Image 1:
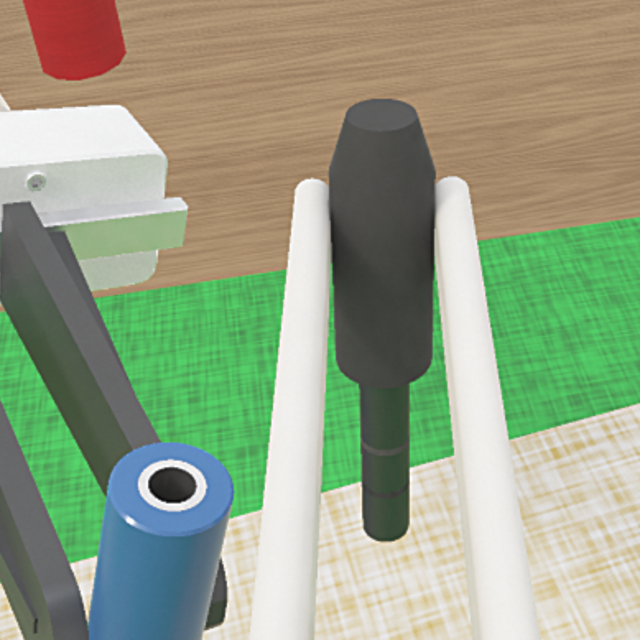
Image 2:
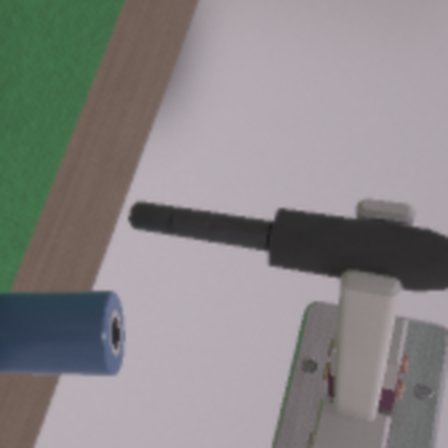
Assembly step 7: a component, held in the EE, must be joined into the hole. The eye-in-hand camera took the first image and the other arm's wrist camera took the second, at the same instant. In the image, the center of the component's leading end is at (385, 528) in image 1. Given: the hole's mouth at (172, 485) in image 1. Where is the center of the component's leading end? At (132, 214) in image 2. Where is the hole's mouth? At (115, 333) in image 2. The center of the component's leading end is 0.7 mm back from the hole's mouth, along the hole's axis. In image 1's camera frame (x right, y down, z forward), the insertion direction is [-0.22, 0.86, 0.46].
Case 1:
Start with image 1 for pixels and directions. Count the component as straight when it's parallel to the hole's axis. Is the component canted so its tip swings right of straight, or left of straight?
Right
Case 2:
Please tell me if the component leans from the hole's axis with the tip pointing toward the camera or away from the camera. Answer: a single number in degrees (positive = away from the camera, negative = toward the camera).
2.5
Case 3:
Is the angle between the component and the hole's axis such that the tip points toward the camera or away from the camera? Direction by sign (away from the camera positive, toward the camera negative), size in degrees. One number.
2.5
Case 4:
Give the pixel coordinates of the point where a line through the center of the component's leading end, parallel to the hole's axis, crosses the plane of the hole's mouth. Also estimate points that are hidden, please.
(384, 532)
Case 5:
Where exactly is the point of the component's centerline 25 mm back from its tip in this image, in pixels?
(384, 387)
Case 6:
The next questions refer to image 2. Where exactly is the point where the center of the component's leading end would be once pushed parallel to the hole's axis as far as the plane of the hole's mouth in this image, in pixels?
(129, 214)
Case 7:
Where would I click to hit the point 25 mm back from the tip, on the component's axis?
(248, 232)
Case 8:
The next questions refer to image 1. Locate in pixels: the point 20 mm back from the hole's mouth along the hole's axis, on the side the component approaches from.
(193, 371)
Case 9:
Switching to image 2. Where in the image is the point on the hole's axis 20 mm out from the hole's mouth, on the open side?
(219, 333)
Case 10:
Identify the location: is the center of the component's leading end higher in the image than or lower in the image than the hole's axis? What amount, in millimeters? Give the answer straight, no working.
25 mm higher
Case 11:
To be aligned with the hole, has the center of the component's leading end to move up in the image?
no
